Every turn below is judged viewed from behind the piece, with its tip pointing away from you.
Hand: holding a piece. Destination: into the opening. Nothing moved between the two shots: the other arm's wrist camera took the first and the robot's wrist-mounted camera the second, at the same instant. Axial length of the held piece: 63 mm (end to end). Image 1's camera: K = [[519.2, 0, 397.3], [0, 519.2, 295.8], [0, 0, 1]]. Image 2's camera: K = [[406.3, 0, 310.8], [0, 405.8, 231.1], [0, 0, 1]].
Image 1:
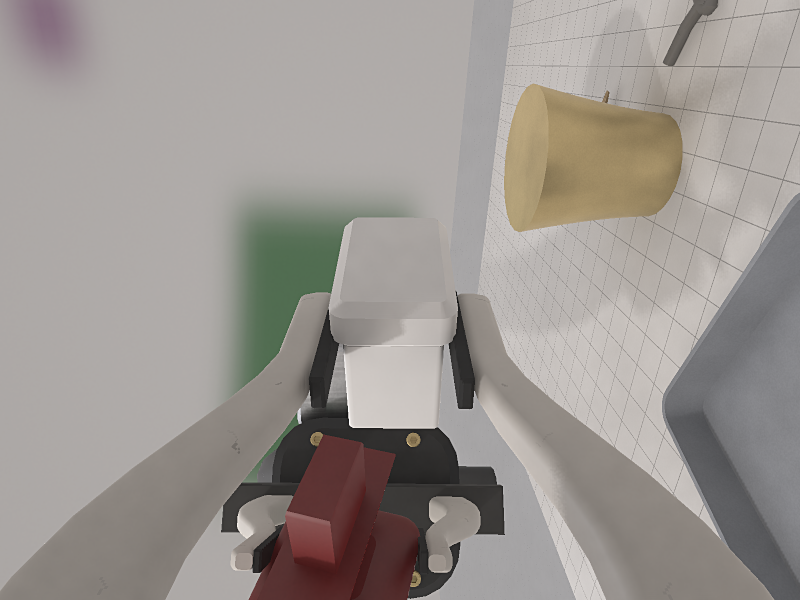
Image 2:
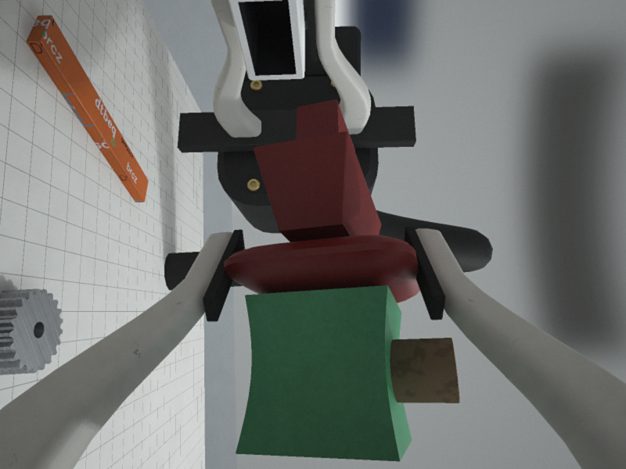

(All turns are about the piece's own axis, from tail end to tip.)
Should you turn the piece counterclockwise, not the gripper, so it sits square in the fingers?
No

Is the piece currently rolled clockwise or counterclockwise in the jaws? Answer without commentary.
Counterclockwise
